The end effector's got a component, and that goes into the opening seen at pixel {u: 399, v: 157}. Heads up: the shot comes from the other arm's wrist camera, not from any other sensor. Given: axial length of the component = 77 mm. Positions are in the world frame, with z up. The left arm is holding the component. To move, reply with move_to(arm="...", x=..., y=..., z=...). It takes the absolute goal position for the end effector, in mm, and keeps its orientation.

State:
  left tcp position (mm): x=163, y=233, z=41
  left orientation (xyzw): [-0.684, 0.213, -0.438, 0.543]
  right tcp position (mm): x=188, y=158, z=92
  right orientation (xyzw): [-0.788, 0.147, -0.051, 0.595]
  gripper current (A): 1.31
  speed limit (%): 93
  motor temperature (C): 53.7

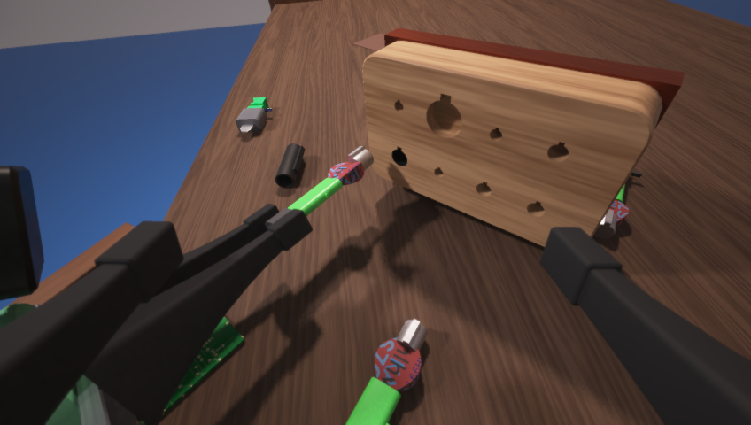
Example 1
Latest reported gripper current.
1.31 A

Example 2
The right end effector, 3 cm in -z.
move_to(arm="right", x=188, y=158, z=62)
